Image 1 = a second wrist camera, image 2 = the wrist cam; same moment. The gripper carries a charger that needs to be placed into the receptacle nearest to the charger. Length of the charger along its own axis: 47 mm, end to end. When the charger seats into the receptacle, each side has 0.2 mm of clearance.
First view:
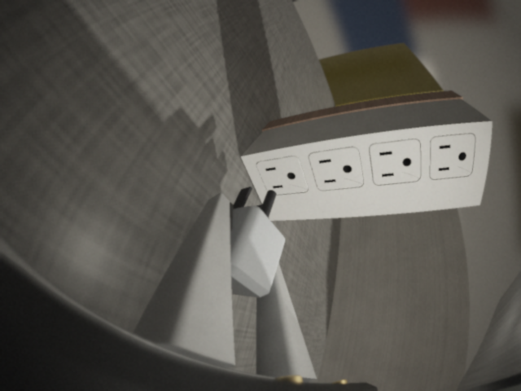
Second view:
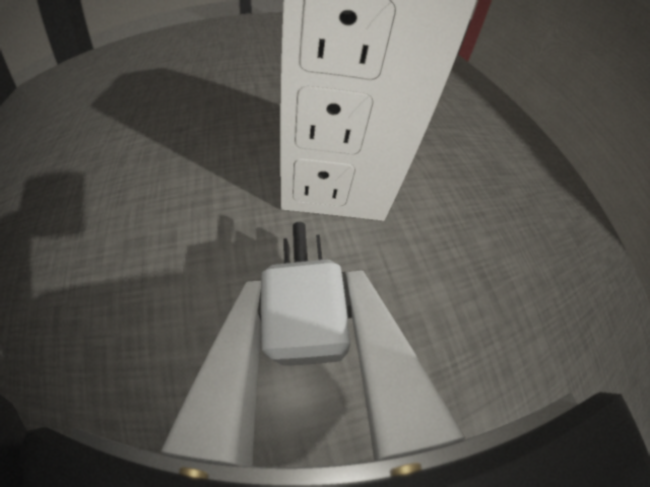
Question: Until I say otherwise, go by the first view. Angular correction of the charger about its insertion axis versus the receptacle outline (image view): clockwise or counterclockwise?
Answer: clockwise
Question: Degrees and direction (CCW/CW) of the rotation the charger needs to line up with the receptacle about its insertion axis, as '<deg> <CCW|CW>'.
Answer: 9 CW
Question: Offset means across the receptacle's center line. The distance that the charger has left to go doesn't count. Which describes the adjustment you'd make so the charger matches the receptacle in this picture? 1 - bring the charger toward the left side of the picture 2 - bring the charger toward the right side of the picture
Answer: 2
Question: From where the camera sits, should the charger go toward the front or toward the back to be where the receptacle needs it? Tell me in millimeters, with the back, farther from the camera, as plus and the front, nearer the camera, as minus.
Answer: +5 mm
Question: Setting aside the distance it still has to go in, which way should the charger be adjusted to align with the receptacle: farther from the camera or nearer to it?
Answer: Farther
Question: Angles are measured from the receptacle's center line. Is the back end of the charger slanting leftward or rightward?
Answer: It slants rightward.
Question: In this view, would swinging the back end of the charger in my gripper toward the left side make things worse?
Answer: No
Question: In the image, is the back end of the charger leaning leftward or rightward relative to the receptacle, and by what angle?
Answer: Rightward, 6°
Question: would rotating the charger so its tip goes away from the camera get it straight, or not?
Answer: yes
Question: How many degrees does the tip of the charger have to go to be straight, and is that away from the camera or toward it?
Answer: 6°, away from the camera
